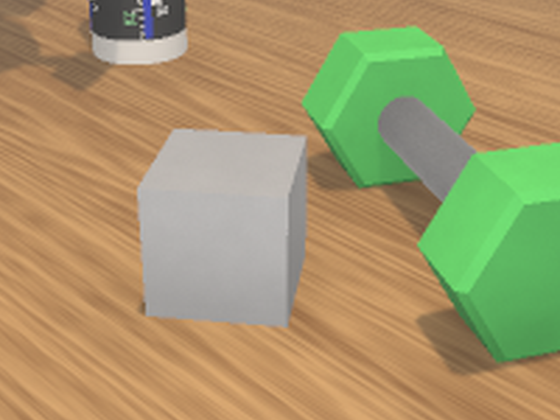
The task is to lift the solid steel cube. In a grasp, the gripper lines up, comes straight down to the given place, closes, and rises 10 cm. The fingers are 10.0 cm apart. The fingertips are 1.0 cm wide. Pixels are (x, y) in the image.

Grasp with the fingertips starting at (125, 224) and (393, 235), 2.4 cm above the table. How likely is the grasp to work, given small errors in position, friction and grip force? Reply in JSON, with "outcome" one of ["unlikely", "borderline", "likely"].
{"outcome": "likely"}
